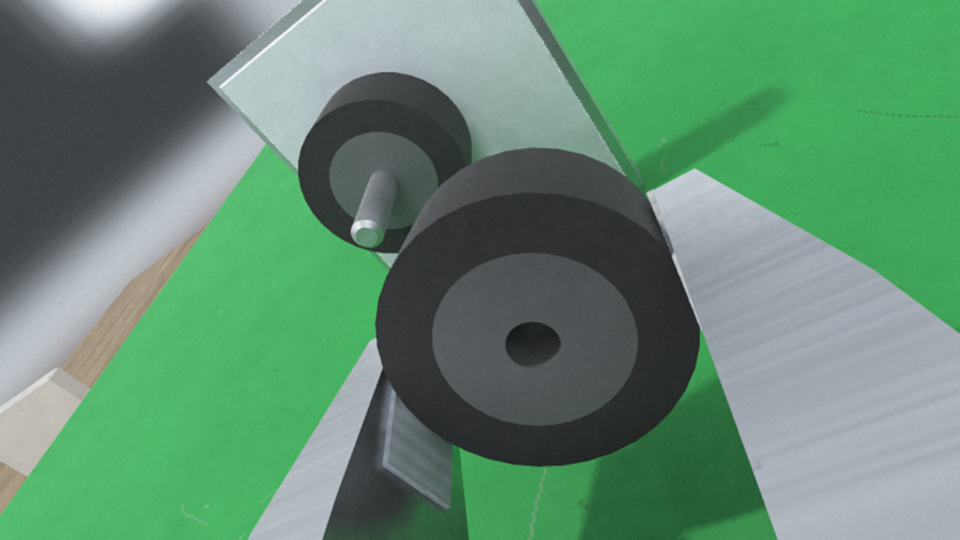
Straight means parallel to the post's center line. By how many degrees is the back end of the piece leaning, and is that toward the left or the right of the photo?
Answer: 6°, toward the left.
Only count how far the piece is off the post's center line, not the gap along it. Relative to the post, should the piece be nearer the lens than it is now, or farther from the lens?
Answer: Farther
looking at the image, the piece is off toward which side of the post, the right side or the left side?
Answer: the right side
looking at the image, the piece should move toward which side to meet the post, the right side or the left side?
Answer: the left side
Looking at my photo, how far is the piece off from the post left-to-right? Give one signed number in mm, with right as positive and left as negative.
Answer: +29 mm
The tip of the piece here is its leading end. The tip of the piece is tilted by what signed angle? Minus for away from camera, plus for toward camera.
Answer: -8°
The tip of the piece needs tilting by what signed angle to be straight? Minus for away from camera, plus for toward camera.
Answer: +8°
